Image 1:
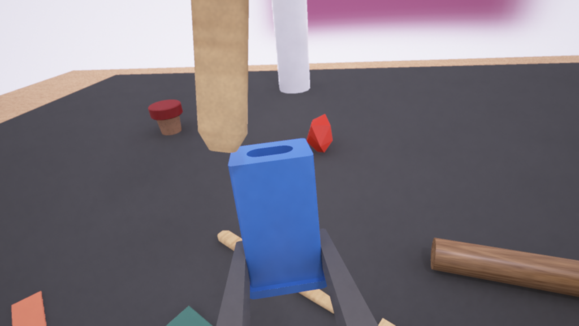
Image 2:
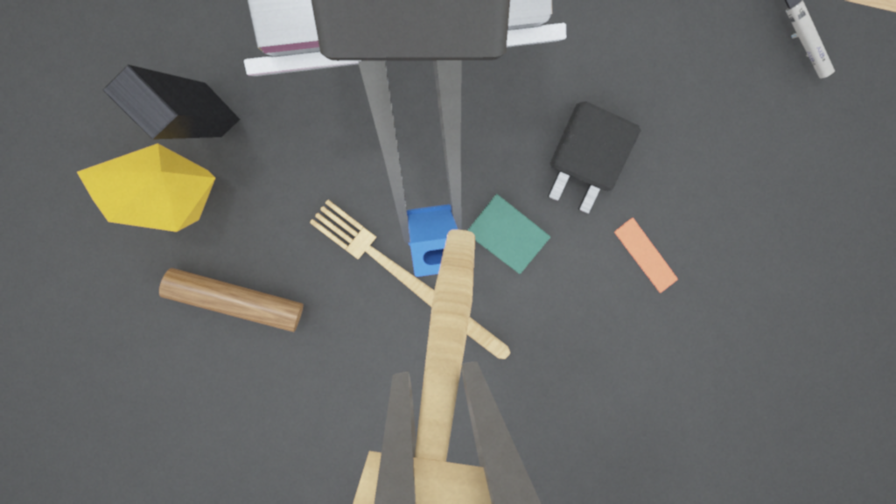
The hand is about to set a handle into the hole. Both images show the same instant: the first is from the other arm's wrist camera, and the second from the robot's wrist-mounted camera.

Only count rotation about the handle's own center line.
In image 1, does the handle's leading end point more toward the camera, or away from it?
Away
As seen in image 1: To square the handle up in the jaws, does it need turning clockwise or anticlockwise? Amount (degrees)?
13 degrees anticlockwise
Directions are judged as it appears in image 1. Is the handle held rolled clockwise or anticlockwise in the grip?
Clockwise
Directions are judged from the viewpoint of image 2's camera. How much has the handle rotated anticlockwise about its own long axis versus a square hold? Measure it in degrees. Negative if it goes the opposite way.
-13
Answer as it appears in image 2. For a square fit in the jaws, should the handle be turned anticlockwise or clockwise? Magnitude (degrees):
13 degrees anticlockwise
